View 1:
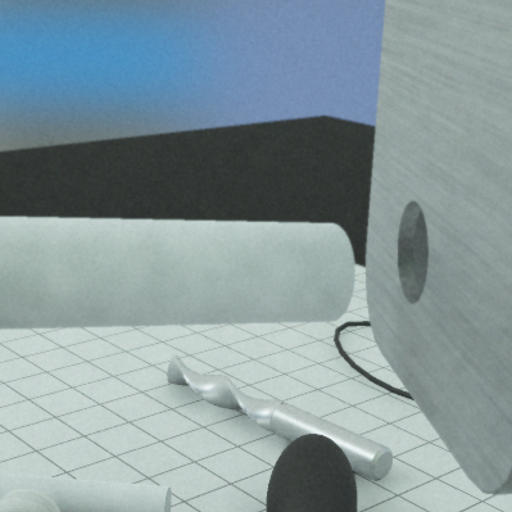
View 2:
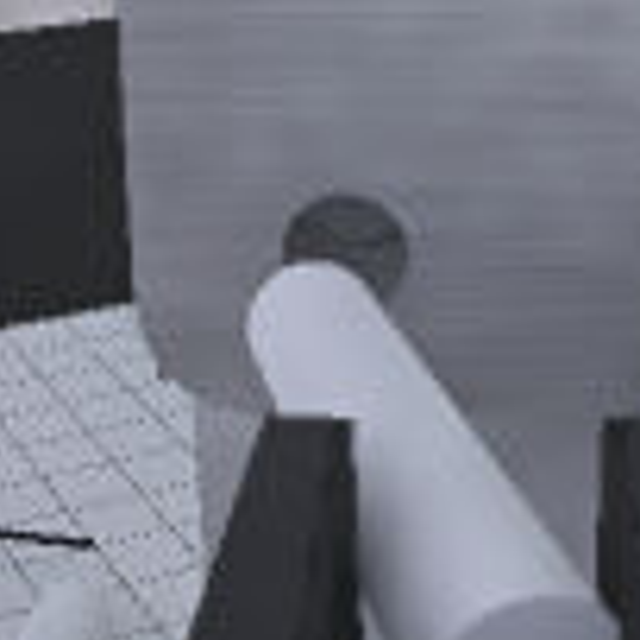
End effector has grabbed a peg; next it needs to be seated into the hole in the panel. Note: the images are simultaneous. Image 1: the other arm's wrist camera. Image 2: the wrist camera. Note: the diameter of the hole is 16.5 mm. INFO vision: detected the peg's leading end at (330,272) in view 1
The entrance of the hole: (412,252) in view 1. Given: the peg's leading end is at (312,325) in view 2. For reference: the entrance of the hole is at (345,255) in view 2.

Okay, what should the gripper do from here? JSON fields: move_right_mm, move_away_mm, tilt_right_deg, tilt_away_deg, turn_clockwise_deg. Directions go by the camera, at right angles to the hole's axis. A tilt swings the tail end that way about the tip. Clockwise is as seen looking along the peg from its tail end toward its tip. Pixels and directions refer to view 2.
{"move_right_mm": 2.0, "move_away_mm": -4.9, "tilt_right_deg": -14, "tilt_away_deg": 9, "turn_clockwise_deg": 0}
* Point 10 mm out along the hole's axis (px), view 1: (351,252)
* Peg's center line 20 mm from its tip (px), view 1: (216,272)
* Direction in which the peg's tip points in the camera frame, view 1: [0.90, -0.02, 0.43]
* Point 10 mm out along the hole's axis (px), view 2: (338,284)
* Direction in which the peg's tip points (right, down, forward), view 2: [-0.26, -0.10, 0.96]
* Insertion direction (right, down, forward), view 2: [0.00, -0.20, 0.98]
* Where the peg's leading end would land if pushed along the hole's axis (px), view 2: (321,286)
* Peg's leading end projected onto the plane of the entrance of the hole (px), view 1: (404,271)

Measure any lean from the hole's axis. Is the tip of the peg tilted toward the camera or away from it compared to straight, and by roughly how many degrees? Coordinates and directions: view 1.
Away from the camera, 16°

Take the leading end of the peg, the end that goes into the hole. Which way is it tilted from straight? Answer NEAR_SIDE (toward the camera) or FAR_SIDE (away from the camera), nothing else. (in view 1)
FAR_SIDE
